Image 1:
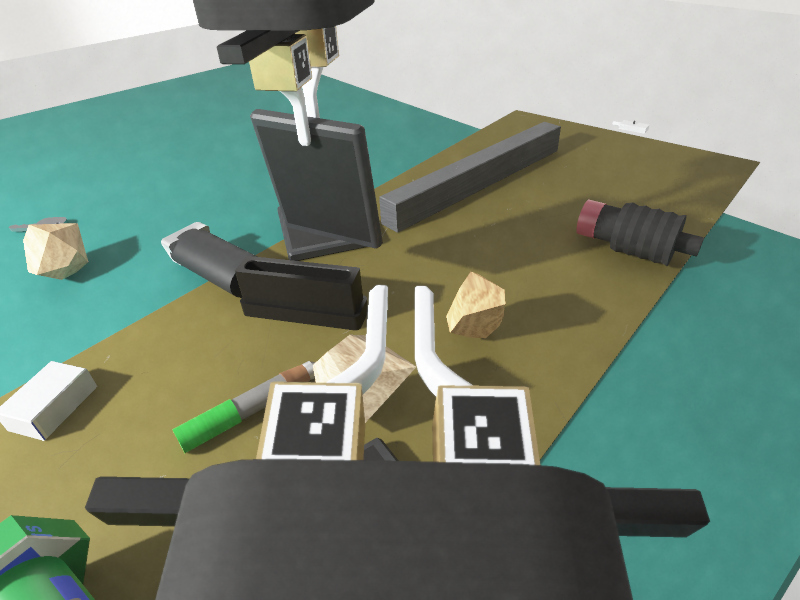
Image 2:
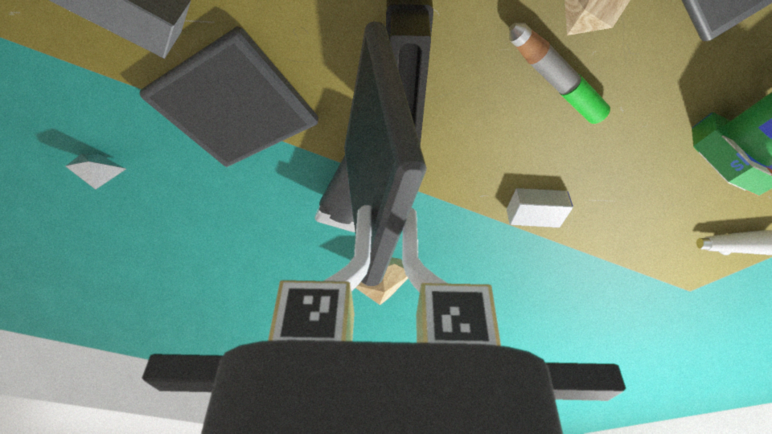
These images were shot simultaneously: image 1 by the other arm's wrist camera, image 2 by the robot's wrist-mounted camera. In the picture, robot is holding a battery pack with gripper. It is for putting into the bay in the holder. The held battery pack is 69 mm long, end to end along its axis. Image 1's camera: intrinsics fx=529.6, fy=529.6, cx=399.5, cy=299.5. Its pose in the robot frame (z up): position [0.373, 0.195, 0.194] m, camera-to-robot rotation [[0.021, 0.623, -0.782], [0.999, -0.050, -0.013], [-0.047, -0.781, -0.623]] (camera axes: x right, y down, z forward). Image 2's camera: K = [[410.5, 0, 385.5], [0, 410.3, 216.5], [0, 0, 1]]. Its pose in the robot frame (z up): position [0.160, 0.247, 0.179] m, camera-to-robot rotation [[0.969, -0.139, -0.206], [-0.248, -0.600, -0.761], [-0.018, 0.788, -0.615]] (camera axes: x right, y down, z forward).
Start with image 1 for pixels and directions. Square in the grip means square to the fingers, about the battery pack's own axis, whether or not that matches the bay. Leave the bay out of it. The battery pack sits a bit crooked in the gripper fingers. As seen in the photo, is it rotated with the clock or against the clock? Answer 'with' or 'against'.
with
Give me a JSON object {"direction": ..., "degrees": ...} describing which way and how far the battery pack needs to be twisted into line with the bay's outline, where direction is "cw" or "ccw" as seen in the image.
{"direction": "ccw", "degrees": 11}
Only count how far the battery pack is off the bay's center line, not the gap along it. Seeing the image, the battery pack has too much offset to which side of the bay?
The right
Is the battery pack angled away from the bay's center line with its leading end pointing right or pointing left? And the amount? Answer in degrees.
5° right
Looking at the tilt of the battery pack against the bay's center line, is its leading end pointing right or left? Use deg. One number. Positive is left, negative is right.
-5
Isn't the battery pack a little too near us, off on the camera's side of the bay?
No
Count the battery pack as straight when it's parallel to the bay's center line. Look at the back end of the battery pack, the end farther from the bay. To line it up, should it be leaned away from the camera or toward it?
Away
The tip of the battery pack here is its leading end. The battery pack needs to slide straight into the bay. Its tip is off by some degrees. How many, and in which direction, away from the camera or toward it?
8 degrees, away from the camera.
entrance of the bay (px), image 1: (296, 269)
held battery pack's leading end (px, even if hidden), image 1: (333, 235)
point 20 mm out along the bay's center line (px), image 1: (290, 237)
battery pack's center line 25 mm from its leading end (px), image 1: (324, 198)
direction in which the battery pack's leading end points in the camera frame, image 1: [0.10, 0.67, 0.74]
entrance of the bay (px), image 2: (406, 109)
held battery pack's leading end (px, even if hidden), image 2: (362, 94)
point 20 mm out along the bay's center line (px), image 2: (407, 140)
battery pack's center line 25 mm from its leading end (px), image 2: (370, 136)
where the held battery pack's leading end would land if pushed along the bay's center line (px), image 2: (363, 76)
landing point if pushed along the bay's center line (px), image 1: (336, 253)
